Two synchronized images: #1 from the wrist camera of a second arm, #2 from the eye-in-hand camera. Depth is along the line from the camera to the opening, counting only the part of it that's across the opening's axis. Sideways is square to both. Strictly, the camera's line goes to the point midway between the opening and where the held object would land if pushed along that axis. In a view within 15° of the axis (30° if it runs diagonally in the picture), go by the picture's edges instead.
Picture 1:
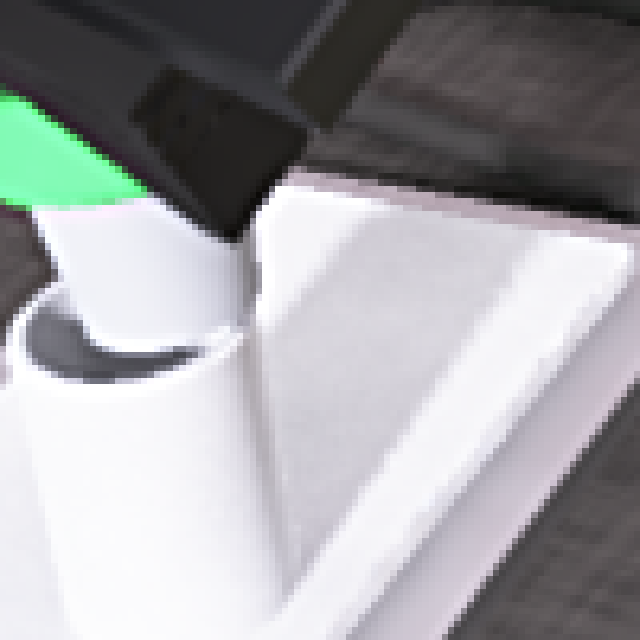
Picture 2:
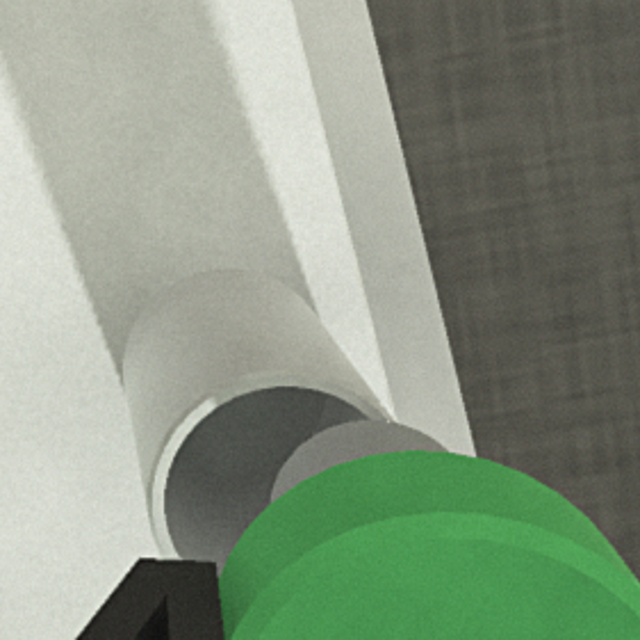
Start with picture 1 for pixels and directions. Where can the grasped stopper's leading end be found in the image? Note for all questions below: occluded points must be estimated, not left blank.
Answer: [174, 303]
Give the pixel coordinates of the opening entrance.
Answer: [131, 318]
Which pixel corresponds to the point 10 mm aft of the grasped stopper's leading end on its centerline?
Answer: [147, 203]
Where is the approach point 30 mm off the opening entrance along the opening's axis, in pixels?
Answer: [72, 26]
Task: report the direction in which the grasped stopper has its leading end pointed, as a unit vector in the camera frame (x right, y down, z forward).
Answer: [0.22, 0.92, 0.32]
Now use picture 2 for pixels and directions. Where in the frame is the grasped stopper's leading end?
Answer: [372, 516]
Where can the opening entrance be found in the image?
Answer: [284, 501]
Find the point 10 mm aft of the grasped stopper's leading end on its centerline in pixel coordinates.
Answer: [398, 587]
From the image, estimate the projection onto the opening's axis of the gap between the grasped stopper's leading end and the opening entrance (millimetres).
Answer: 3.6 mm
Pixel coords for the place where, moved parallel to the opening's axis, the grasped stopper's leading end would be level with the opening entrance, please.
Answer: [359, 494]
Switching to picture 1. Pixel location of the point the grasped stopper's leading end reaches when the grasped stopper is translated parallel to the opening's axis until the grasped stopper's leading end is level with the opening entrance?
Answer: [180, 337]
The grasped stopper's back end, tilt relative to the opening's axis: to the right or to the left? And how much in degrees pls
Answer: left, 4°
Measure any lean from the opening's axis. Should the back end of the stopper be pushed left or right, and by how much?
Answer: Right, 4°
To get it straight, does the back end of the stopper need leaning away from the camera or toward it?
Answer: Toward the camera
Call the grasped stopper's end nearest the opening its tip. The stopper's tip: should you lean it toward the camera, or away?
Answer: away
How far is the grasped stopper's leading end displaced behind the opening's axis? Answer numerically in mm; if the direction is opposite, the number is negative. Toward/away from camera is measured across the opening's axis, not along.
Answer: -4.8
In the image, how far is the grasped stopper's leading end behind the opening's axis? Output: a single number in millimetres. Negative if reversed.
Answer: -4.8
